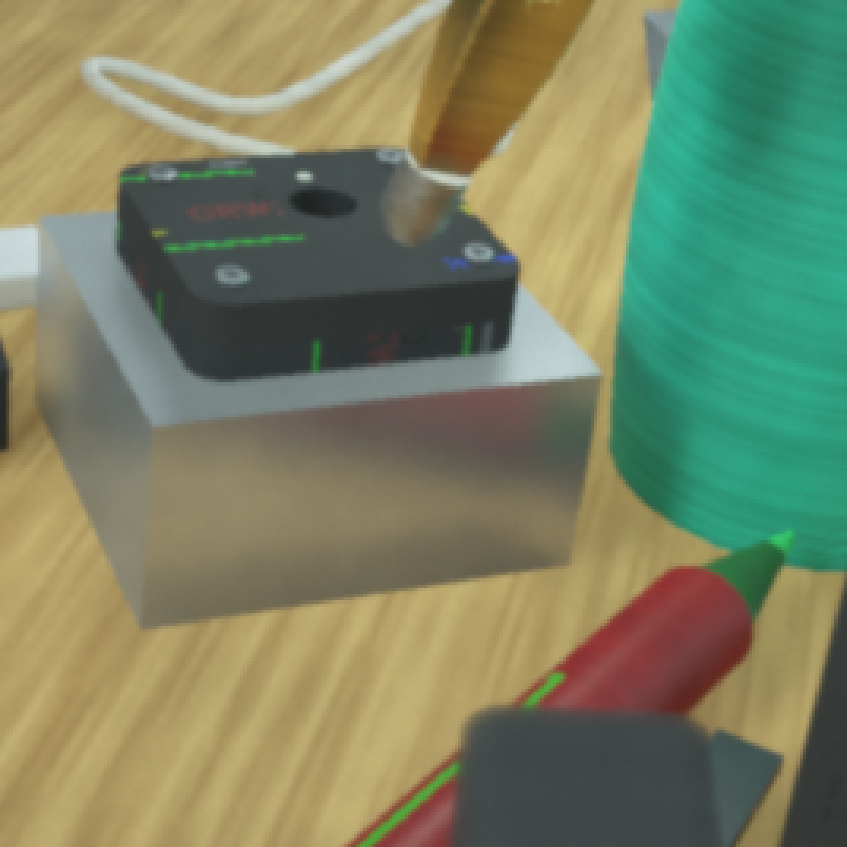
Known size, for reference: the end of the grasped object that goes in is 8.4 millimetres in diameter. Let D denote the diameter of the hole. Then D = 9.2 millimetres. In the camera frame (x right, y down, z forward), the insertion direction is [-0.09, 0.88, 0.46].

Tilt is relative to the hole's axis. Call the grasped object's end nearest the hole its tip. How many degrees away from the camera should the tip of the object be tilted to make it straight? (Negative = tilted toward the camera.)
-4°

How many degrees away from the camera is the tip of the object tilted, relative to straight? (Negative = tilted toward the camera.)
4°

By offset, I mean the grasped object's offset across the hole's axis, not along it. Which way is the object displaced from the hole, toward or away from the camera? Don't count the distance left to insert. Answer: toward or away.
toward

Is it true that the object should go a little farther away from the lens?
Yes

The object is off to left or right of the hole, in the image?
Right

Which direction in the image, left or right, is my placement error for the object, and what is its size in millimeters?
Right, 10.6 mm

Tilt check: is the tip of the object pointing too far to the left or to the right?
left

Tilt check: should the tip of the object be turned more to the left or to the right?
right
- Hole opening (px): (322, 202)
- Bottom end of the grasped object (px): (403, 232)
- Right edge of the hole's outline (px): (356, 205)
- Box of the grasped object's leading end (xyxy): [382, 218, 425, 246]
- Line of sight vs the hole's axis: 65°
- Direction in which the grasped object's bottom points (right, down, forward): [-0.39, 0.78, 0.50]
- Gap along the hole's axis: 12.0 mm
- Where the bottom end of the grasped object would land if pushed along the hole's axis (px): (393, 321)
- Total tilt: 18°
